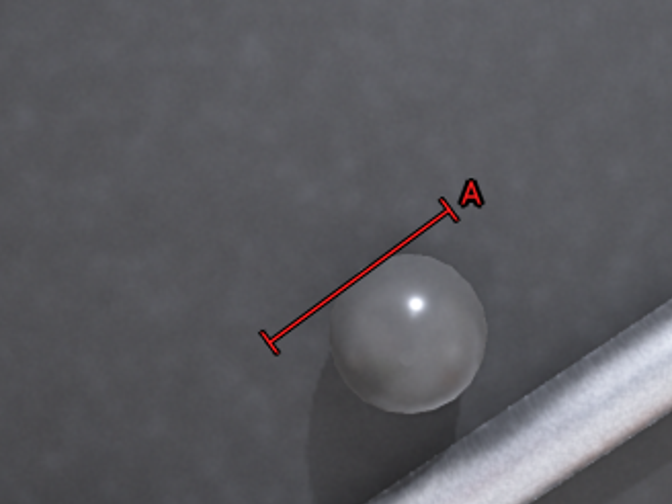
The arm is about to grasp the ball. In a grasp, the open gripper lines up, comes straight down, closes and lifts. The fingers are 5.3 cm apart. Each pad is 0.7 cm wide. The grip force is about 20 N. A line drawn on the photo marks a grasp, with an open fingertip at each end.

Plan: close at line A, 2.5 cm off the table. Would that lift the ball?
No
